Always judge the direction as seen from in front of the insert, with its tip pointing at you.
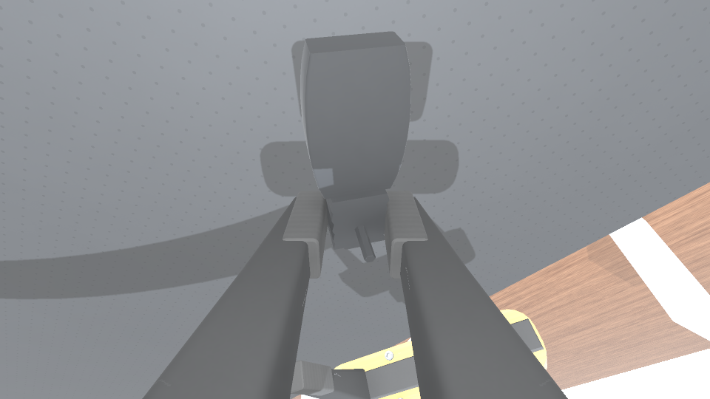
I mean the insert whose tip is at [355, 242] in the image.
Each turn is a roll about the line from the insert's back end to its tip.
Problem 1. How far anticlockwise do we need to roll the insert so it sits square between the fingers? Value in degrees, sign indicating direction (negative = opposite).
13
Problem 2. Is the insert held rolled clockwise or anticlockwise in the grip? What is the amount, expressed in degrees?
clockwise, 13°
